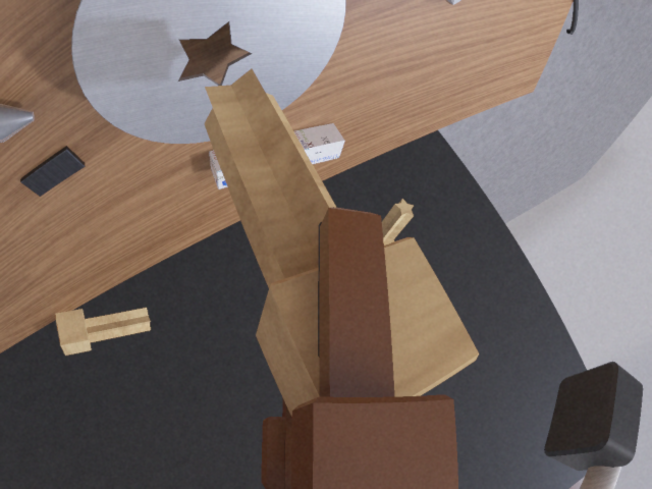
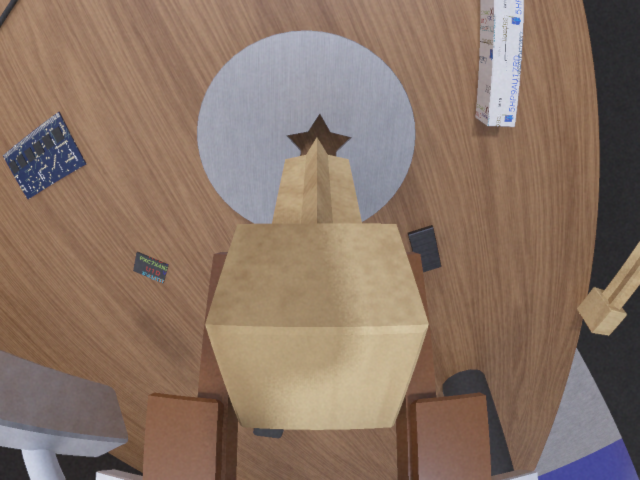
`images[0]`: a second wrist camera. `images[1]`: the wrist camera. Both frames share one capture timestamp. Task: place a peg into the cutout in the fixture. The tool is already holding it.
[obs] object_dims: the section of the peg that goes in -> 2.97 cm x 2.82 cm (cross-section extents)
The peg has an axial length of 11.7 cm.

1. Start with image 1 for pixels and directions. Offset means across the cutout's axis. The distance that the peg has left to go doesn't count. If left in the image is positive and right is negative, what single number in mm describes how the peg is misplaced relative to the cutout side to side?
-1.4 mm

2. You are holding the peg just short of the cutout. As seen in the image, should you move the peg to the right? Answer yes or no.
No

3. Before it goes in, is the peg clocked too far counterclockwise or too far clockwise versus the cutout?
counterclockwise

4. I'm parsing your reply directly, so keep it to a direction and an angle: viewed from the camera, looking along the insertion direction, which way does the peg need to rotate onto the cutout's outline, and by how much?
clockwise 2°

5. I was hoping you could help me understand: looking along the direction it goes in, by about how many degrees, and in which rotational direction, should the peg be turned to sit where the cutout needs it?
2° clockwise
